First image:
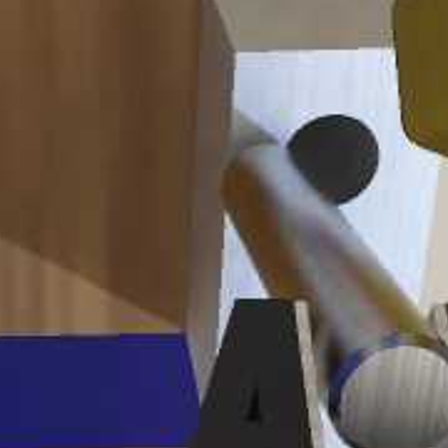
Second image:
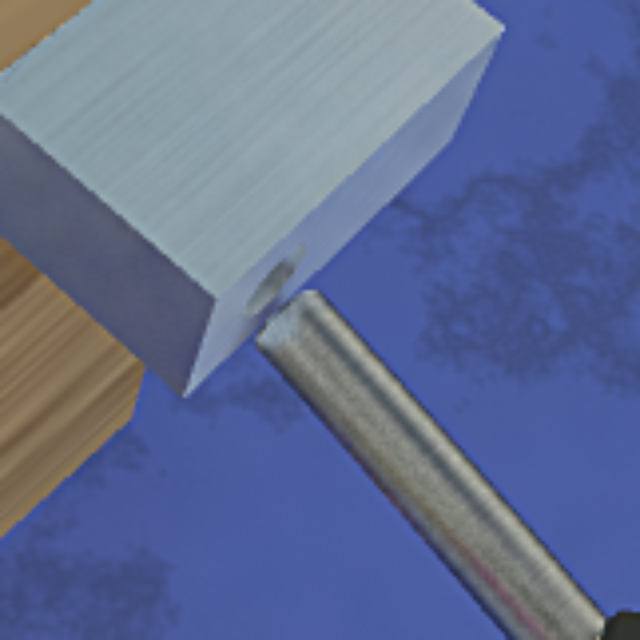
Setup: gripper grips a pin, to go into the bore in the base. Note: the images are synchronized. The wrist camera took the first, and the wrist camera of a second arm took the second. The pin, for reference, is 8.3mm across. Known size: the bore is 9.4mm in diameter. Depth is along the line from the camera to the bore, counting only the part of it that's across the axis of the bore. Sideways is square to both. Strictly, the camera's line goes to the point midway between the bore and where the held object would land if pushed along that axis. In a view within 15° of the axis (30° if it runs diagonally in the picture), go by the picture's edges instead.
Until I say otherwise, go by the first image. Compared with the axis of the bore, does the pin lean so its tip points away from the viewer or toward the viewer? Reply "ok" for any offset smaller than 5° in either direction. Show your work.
If it were straight, the pin would be seen about 23° from end-on
It's seen about 16° from end-on
Its tail end leans 23 - 16 = 7° toward the viewer, so its tip points away from the viewer
Final answer: away

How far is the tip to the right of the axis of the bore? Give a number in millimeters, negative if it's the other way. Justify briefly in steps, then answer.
Tip at x=263, y=186, bore at x=330, y=162
Gap along the axis ≈ 1.6 mm
Pushed straight in, it lands at x=261, y=180
Its miss has a component of 70.6 px to the left
Scale that way ≈ 10.77 px/mm
Offset = 70.6 / 10.77 = 6.6 mm
Final answer: -6.6

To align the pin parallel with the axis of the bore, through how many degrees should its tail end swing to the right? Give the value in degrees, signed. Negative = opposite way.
-4
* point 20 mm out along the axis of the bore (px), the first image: x=371, y=247
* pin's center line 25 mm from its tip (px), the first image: x=309, y=260
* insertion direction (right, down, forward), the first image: [0.02, -0.57, 0.82]
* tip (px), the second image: x=284, y=315
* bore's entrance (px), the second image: x=274, y=282
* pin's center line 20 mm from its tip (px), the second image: x=420, y=468
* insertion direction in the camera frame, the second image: [-0.70, -0.64, 0.33]
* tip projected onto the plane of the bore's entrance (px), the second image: x=272, y=304

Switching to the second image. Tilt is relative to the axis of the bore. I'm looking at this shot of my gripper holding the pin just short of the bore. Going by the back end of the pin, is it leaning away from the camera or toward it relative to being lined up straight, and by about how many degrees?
Toward the camera, 4°

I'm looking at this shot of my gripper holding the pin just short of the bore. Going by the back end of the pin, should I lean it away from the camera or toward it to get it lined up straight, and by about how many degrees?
Away from the camera, 4°
